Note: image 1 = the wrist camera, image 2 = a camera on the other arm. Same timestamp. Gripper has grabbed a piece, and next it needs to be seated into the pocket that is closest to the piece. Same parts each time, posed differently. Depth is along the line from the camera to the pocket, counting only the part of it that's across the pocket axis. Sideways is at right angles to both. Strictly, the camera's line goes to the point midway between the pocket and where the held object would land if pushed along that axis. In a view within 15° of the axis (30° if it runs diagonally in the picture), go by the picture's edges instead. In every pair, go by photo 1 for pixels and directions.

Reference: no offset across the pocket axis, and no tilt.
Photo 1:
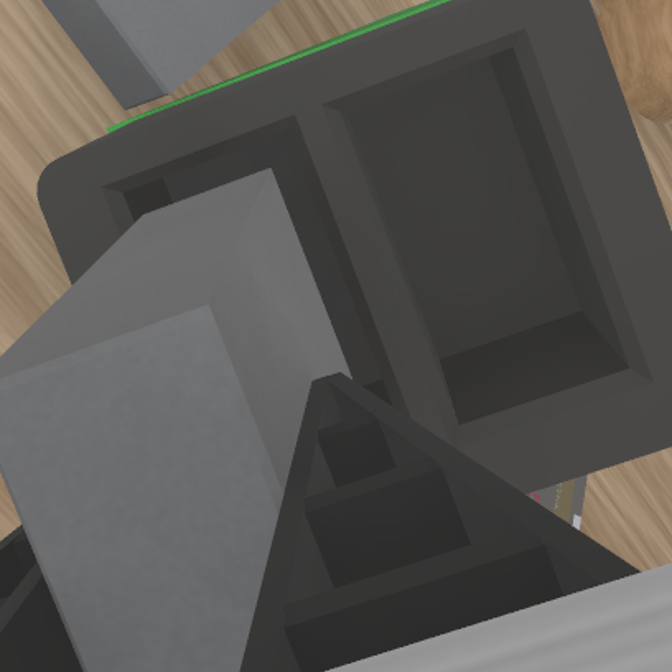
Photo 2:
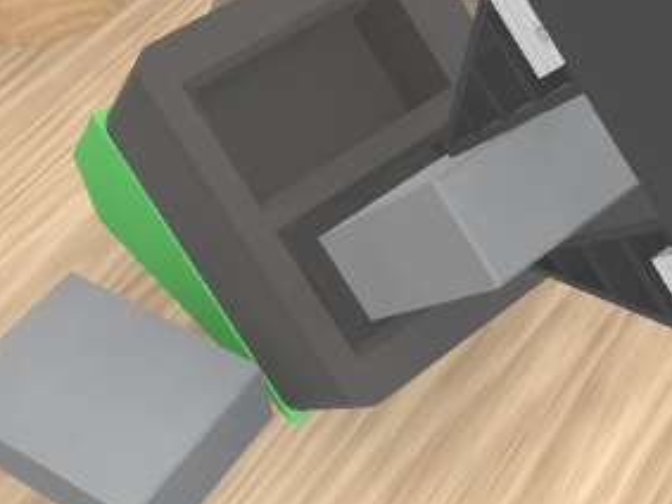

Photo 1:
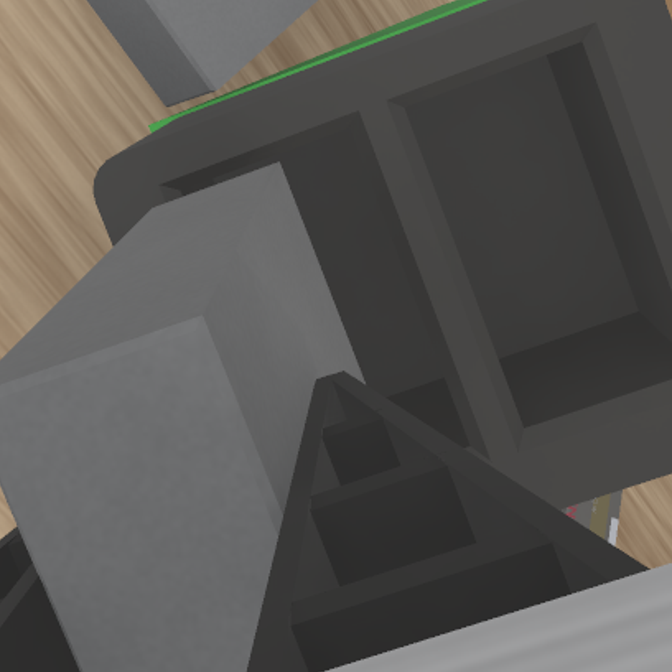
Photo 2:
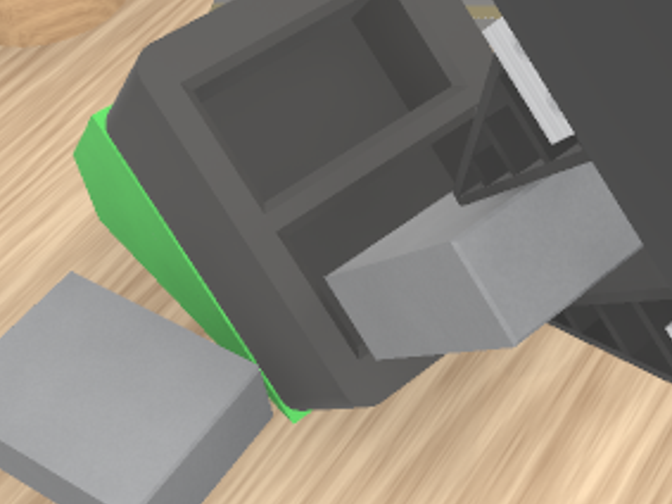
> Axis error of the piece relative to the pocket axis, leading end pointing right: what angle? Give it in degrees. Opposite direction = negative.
1
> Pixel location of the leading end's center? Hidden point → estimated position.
(271, 323)
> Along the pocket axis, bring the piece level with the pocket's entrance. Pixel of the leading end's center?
(271, 321)
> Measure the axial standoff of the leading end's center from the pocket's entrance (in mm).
0.8 mm

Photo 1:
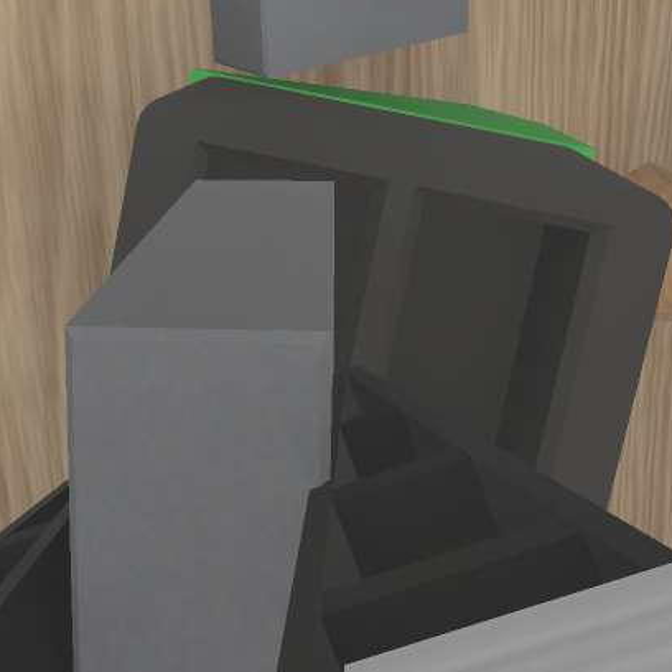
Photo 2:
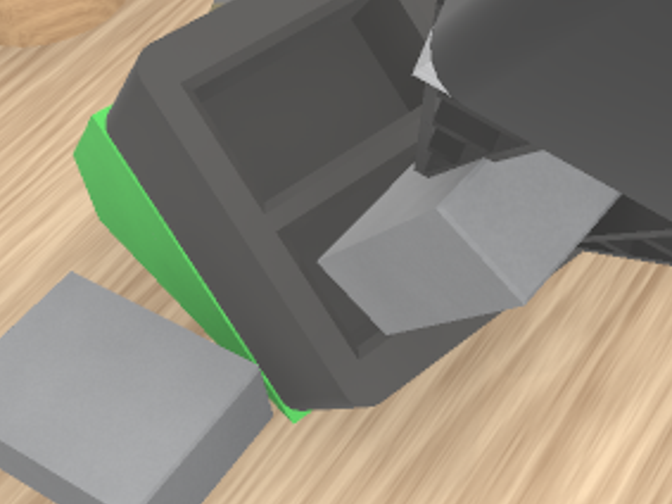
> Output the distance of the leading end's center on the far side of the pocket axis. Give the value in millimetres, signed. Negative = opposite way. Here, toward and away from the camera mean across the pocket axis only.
-4.3
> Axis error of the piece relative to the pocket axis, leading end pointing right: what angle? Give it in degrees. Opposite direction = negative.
0
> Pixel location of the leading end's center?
(265, 329)
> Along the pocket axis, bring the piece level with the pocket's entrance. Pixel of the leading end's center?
(272, 301)
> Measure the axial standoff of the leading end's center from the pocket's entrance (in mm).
11.5 mm

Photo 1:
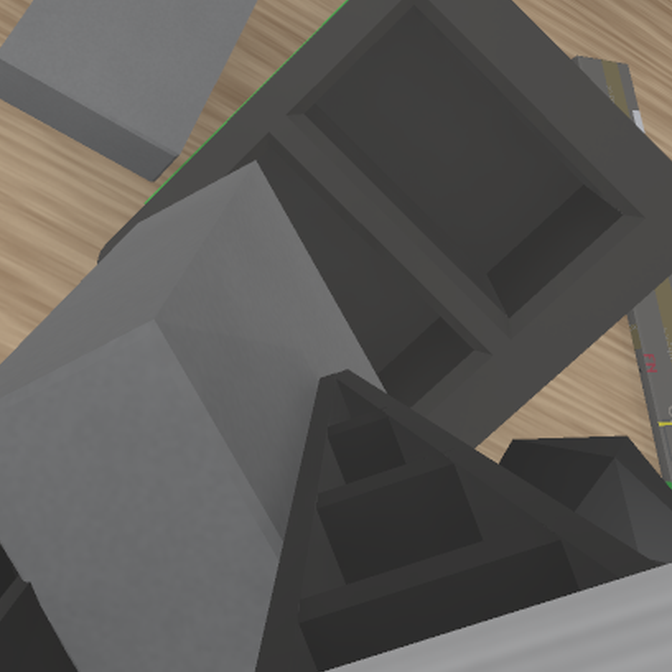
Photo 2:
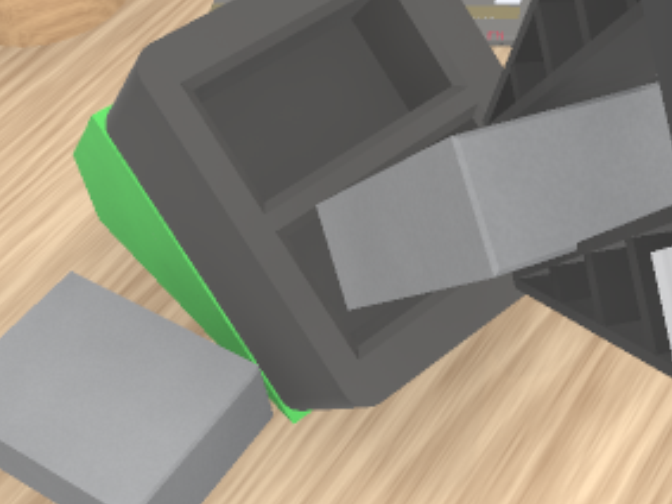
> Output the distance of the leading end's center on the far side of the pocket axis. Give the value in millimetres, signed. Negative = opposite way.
-5.0
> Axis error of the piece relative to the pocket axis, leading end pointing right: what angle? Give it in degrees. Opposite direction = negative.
1
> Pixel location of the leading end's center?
(271, 322)
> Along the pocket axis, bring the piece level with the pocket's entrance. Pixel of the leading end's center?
(285, 267)
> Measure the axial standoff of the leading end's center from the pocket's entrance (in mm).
24.4 mm

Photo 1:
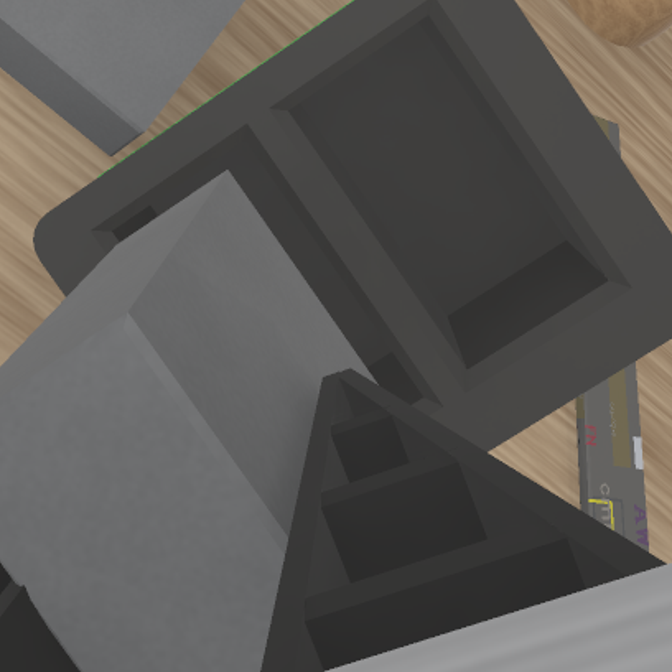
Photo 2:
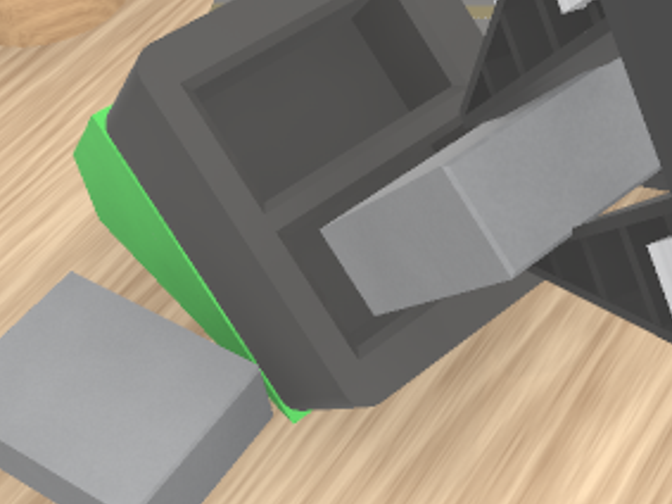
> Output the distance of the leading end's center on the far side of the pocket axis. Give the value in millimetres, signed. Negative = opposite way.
-2.5
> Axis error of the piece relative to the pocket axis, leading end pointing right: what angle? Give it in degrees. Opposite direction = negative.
0
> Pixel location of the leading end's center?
(259, 329)
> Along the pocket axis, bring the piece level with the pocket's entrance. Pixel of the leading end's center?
(266, 301)
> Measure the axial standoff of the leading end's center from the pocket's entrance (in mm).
11.7 mm

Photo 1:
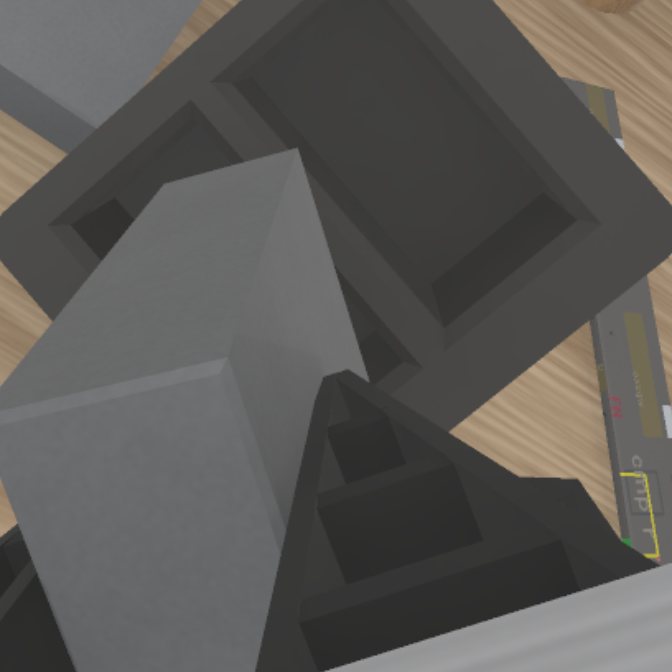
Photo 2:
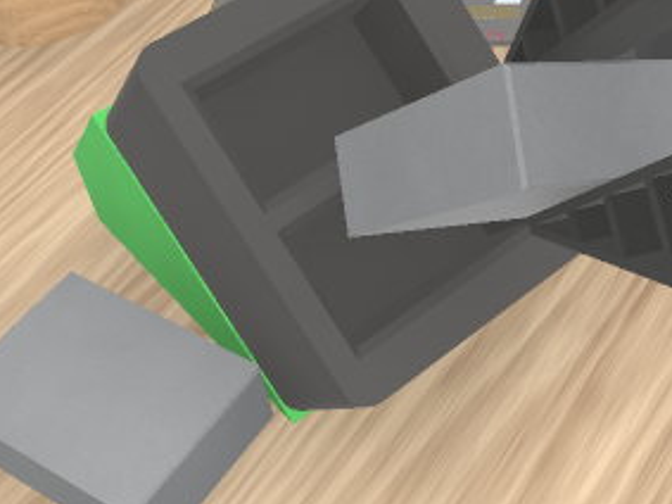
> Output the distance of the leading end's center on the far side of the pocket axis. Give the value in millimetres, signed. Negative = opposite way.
-4.3
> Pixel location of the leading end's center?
(276, 306)
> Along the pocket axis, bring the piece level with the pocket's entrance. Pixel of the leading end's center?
(282, 287)
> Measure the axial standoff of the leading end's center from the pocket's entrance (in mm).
9.4 mm
